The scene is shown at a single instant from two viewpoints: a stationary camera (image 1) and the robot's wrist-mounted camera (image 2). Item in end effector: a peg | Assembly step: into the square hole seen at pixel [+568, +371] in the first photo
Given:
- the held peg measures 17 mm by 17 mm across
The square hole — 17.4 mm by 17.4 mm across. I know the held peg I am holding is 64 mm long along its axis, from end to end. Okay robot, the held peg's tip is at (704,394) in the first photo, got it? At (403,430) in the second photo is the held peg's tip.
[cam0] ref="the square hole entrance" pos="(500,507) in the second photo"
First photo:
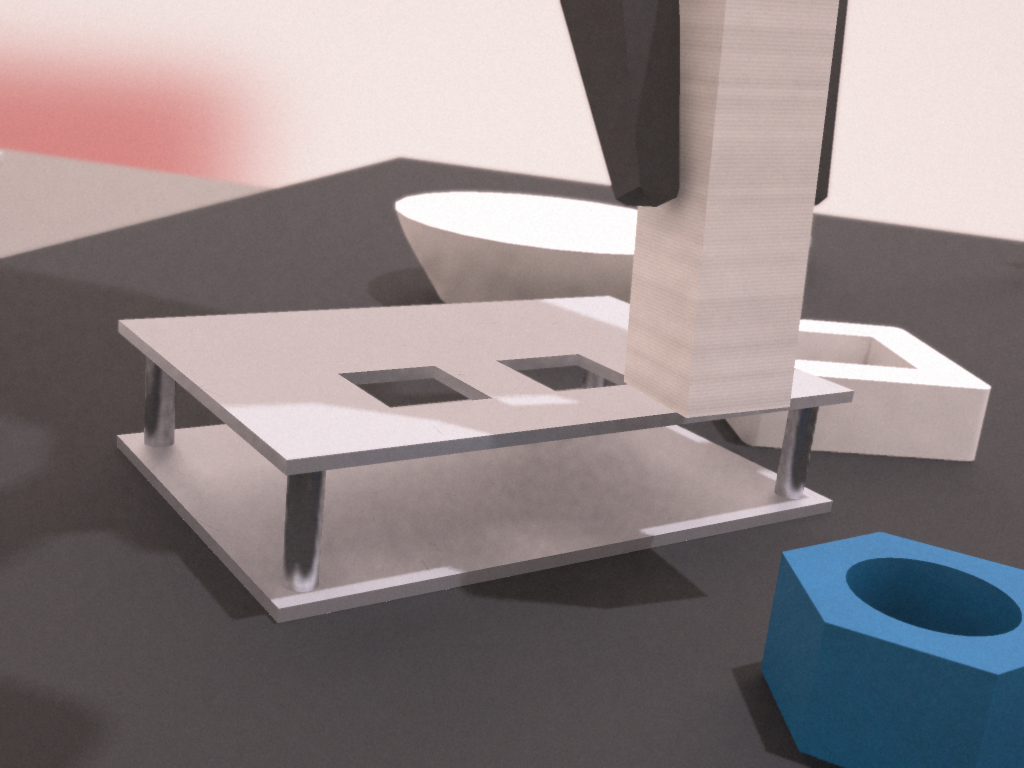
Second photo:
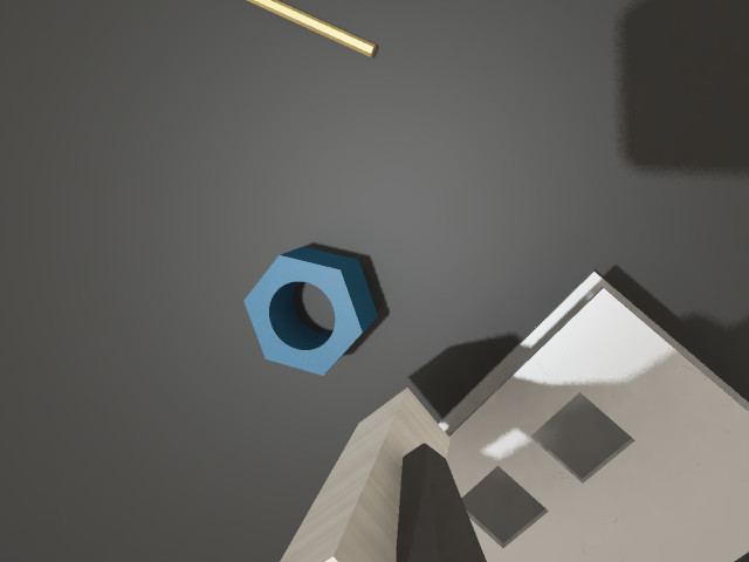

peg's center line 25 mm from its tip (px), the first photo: (722,219)
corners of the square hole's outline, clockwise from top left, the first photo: (496,360), (578,354), (641,383), (556,391)
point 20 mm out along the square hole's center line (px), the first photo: (582,253)
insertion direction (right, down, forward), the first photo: [-0.10, 0.95, 0.29]
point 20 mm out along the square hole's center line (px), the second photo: (495,558)
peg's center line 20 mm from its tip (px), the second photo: (388,471)
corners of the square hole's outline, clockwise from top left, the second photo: (454,504), (497,465), (548,511), (503,548)
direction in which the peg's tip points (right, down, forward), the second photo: [0.22, -0.19, 0.96]
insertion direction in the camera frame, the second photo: [0.27, -0.20, 0.94]
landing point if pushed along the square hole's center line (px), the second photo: (409,419)
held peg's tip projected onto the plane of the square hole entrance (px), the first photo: (697,439)
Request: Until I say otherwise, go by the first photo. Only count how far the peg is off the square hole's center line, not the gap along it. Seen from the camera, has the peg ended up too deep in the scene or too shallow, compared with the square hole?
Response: Too shallow
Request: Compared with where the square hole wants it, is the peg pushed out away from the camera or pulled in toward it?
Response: Pulled in
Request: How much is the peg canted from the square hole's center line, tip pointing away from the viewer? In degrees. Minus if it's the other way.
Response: 0.7
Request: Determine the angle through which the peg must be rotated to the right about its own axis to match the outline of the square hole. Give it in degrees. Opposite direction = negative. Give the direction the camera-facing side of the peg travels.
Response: 9.5
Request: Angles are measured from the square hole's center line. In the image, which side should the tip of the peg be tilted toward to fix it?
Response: Left
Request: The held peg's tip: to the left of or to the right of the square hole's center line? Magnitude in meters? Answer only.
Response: 0.0212 m right
